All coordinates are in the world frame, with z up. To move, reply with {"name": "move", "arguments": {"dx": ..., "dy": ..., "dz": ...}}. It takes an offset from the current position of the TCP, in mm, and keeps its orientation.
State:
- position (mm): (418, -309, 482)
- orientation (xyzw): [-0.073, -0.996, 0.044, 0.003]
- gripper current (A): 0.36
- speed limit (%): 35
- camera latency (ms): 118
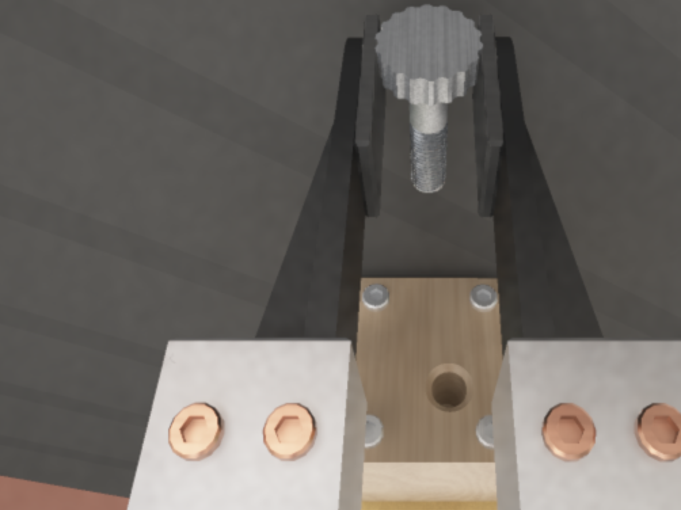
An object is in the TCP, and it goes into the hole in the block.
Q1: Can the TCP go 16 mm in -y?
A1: {"name": "move", "arguments": {"dx": 0, "dy": -16, "dz": 0}}
